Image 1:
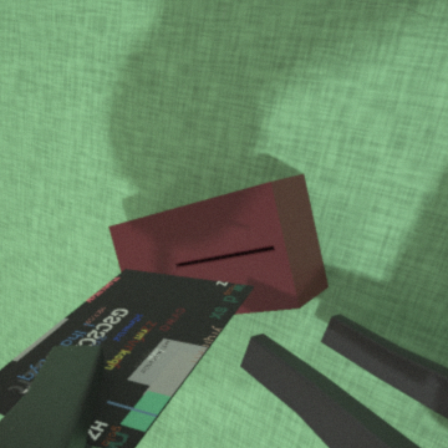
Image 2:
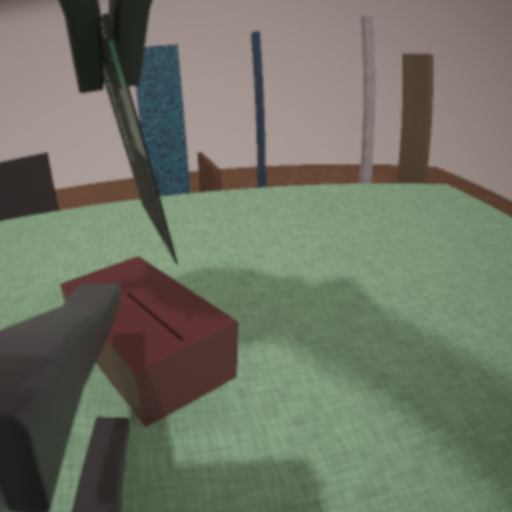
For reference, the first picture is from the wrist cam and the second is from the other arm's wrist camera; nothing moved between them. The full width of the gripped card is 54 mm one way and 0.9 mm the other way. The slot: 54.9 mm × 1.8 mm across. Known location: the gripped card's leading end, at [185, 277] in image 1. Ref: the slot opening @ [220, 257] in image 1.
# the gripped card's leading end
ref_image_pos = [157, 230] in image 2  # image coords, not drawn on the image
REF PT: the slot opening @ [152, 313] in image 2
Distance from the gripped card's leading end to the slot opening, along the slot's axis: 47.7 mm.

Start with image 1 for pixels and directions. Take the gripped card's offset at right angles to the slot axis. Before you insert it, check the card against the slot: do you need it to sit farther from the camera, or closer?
Farther

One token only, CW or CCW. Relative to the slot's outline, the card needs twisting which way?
CCW

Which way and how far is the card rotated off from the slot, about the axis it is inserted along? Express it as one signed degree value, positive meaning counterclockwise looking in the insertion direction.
-17°

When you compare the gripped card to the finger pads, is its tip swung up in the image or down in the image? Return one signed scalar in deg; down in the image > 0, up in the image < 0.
-10

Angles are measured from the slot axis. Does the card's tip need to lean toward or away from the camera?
It needs to lean toward the camera.

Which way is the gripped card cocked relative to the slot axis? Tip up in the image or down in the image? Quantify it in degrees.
13 degrees up
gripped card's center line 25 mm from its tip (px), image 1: [154, 309]
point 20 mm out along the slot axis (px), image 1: [197, 267]
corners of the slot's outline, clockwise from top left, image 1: [175, 264], [271, 246], [272, 250], [176, 267]
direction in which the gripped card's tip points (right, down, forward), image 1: [0.47, -0.46, 0.75]
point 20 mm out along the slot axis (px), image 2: [147, 278]
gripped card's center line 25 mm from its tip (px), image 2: [141, 176]
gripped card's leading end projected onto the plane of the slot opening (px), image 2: [168, 325]
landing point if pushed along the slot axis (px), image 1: [245, 251]

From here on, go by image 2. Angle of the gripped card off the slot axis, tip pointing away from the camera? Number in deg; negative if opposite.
+10
